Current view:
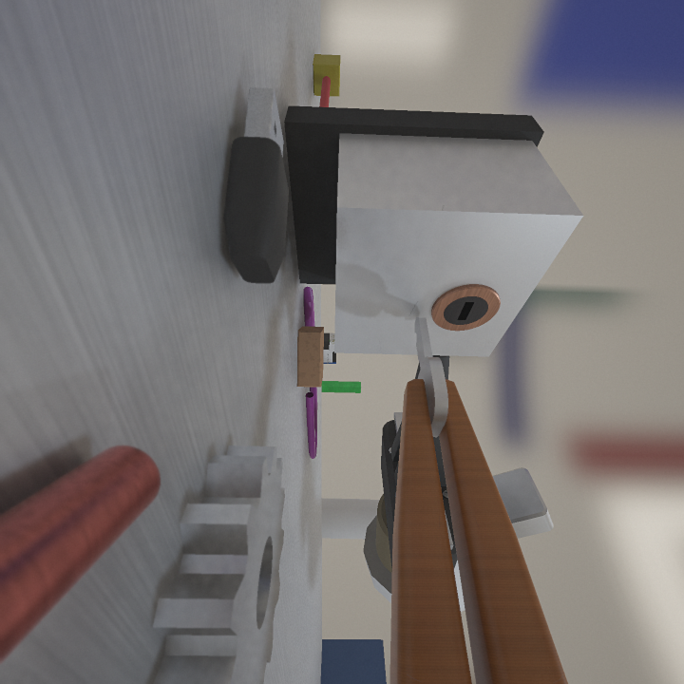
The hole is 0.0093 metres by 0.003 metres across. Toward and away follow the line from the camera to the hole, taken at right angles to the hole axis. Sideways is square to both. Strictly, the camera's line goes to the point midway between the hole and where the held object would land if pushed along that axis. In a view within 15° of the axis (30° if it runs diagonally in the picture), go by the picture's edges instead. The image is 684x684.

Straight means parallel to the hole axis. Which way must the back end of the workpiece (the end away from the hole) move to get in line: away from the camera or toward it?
Away from the camera
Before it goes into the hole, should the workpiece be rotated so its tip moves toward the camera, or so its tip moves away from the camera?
It should be rotated so its tip moves toward the camera.
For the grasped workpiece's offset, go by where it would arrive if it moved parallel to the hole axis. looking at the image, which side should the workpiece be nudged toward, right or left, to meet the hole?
right
